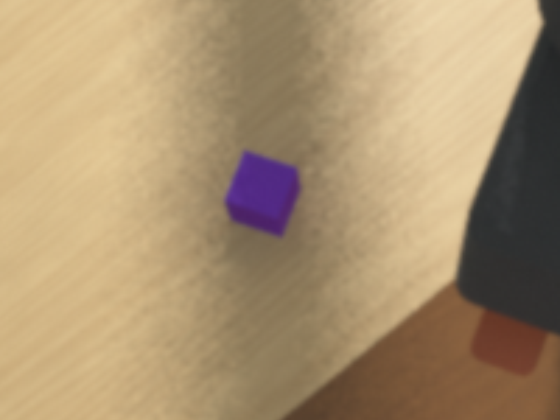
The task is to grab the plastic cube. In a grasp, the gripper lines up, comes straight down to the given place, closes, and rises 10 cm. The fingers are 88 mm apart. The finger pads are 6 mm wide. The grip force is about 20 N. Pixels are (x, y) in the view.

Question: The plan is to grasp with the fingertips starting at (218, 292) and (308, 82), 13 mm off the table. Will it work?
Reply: Yes
